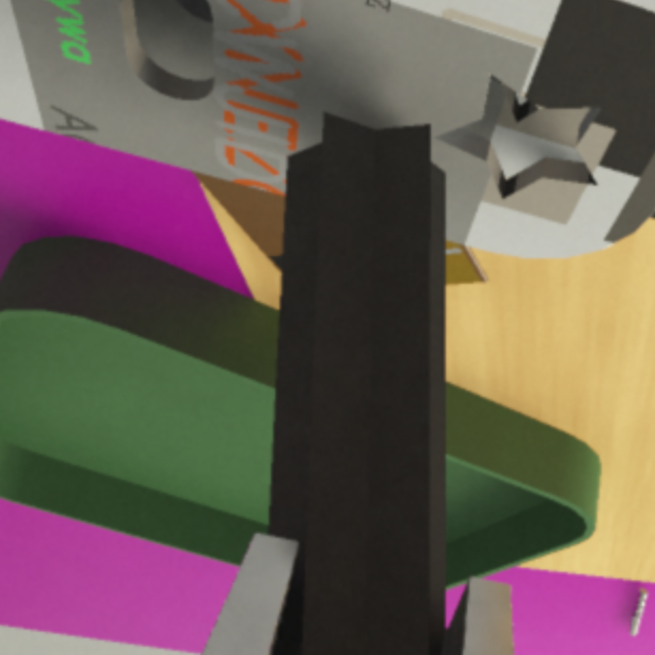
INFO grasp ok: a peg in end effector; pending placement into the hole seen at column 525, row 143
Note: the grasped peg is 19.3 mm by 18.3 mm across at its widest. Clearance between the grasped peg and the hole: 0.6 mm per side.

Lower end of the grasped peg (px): (370, 152)
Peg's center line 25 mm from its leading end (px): (366, 351)
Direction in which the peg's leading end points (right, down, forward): [-0.03, -0.96, 0.28]
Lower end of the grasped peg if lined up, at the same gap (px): (520, 172)
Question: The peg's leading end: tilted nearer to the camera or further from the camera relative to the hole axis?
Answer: Nearer
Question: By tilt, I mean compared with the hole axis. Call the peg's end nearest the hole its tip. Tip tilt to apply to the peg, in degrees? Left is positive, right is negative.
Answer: -12°
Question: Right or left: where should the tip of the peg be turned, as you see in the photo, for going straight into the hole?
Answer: right
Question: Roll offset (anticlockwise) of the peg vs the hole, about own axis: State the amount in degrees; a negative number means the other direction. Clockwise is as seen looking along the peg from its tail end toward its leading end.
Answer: 0
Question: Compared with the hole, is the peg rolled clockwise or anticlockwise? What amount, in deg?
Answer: 0 deg
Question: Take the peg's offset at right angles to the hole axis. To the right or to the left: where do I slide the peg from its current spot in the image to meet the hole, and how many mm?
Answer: To the right, 17.9 mm
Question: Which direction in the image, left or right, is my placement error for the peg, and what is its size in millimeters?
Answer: Left, 17.9 mm
